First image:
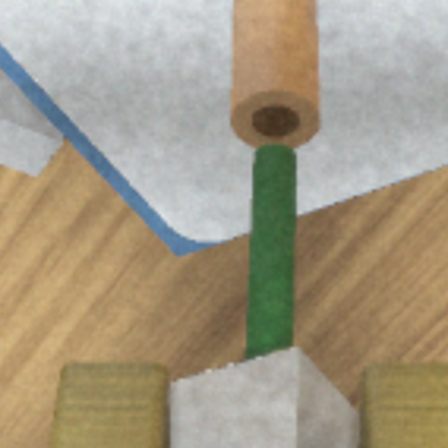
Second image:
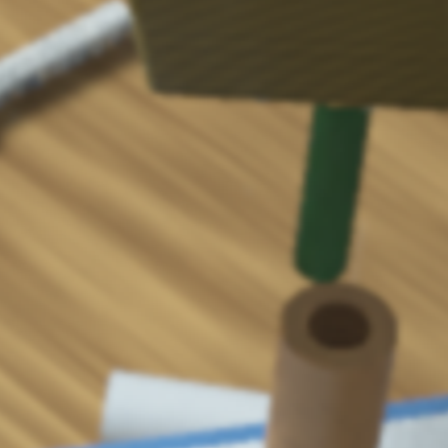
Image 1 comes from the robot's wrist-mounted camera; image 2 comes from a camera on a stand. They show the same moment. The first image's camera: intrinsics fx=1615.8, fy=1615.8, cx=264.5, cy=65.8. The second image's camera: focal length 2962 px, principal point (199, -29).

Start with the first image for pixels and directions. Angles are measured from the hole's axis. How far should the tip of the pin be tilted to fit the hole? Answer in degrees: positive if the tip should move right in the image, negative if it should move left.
-2°
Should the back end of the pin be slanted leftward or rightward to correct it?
It should be slanted rightward.
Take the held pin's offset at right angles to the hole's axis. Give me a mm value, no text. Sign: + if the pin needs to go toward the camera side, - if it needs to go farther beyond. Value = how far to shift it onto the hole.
-2
